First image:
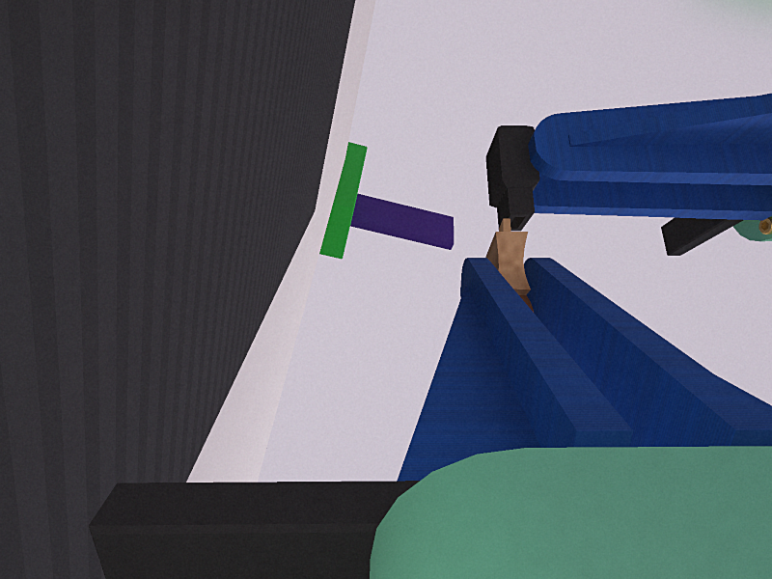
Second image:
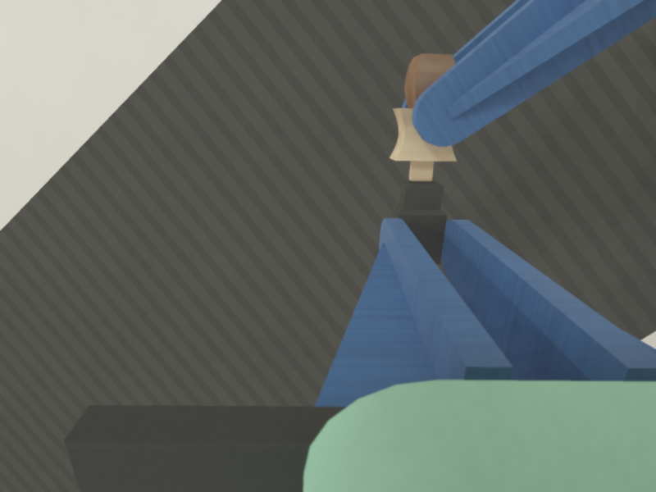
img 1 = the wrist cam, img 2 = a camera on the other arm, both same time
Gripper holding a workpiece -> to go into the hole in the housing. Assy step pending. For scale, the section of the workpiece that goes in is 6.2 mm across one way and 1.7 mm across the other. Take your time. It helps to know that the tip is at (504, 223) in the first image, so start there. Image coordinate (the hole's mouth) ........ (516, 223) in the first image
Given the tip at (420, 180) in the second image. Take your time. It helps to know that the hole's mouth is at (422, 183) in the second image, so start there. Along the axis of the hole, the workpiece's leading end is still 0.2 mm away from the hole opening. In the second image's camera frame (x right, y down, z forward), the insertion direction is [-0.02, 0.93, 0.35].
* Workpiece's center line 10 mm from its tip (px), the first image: (505, 261)
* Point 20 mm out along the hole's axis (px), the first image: (523, 301)
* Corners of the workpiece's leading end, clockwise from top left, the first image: (503, 218), (510, 218), (505, 228), (498, 228)
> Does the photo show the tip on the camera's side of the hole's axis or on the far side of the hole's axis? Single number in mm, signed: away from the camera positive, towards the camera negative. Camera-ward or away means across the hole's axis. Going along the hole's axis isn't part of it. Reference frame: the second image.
2.9
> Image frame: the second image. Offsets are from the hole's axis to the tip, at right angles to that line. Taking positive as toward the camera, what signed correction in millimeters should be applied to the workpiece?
+2.9 mm
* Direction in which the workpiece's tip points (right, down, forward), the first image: [0.05, -0.96, 0.28]
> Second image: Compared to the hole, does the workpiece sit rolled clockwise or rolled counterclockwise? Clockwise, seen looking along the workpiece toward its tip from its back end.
Counterclockwise
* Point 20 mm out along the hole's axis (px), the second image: (430, 107)
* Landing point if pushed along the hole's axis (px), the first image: (504, 222)
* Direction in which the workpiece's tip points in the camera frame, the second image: [-0.02, 0.95, 0.31]
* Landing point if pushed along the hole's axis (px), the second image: (420, 180)
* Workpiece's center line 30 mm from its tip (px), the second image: (430, 66)
